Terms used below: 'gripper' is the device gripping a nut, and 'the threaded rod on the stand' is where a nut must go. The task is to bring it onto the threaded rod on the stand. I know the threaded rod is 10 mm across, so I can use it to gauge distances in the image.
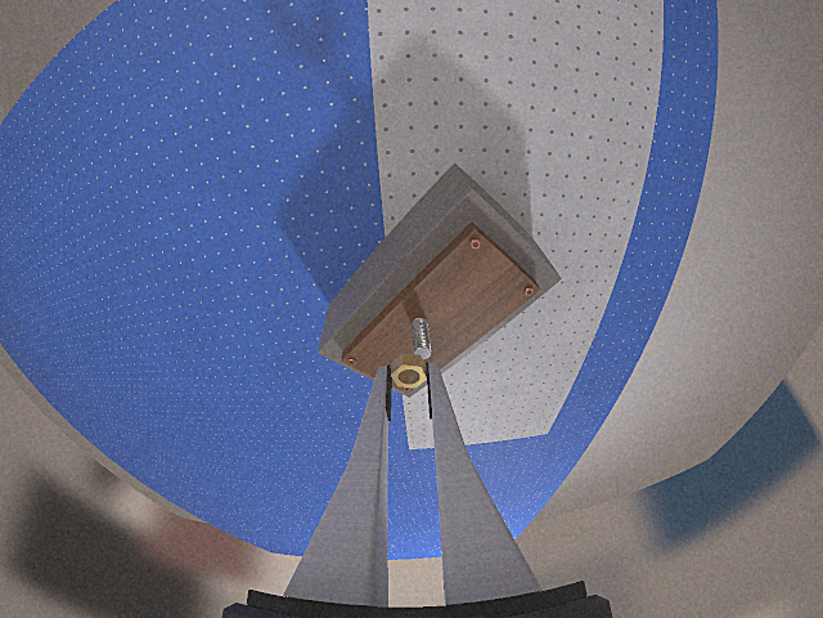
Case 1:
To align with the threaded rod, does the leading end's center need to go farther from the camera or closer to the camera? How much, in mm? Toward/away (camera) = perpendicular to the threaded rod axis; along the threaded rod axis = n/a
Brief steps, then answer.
Leading end at [408, 364], threaded rod at [422, 353]
Gap along the axis ≈ 8.6 mm
Pushed straight on, it lands at [408, 352]
Its miss has a component of 2.3 px closer to the camera
Scale that way ≈ 1.29 px/mm
Offset = 2.3 / 1.29 = 1.8 mm
Answer: farther, 1.8 mm
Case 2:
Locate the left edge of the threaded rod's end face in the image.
[413, 354]
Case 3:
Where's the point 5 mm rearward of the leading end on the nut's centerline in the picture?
[409, 371]
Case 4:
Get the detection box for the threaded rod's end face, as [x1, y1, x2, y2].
[413, 347, 431, 360]
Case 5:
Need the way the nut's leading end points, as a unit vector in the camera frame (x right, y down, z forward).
[-0.03, -0.59, 0.80]
